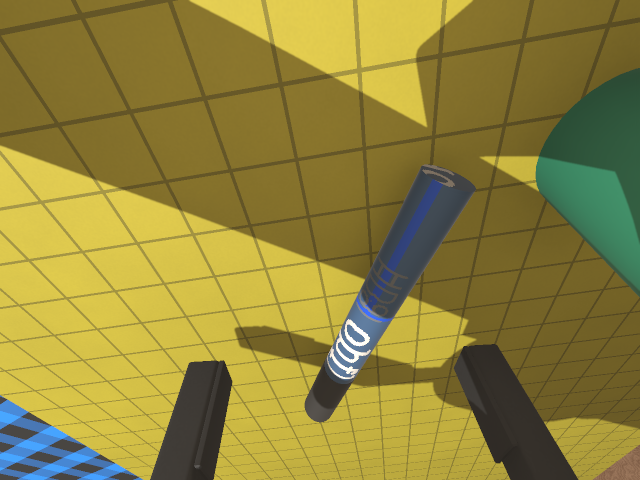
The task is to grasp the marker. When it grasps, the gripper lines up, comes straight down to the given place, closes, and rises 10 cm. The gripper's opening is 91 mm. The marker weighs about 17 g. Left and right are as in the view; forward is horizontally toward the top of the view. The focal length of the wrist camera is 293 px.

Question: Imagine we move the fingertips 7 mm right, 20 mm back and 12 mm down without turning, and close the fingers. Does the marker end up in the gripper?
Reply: Yes.

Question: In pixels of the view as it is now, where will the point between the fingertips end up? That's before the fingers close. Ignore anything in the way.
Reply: (354, 362)

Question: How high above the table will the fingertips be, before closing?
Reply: 7 mm

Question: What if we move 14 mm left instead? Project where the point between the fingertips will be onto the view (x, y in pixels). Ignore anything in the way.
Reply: (308, 365)

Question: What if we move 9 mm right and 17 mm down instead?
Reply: (359, 327)

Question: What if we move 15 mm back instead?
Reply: (342, 383)
